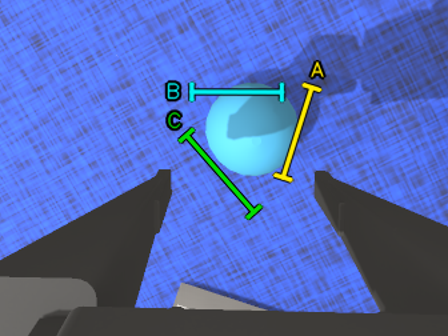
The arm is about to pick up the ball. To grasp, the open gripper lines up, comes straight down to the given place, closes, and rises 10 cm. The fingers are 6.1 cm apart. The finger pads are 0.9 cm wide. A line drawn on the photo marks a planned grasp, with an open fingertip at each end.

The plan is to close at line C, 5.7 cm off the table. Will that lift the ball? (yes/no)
no
